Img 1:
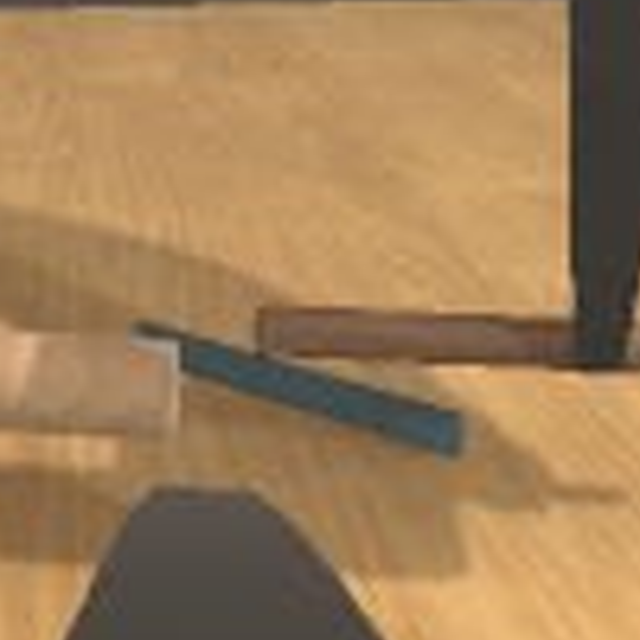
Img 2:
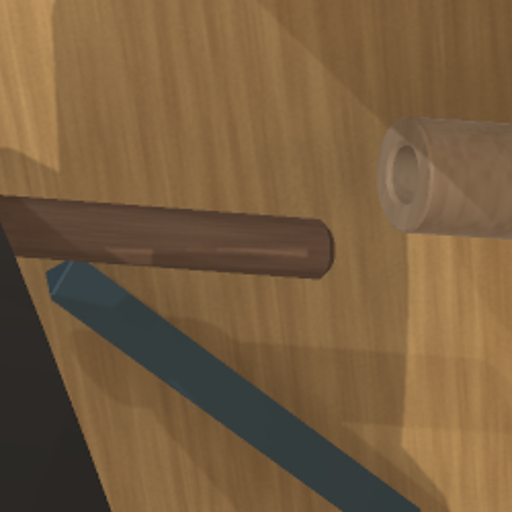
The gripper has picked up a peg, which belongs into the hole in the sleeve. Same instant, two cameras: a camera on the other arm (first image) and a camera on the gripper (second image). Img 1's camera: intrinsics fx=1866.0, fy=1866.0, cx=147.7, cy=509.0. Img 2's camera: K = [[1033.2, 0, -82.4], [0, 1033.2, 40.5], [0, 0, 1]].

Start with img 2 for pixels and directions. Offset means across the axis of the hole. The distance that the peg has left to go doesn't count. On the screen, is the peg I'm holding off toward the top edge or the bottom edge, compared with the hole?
bottom
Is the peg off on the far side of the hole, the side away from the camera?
No
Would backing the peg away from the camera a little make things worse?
No
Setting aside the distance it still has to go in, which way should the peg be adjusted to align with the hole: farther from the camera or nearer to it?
Farther
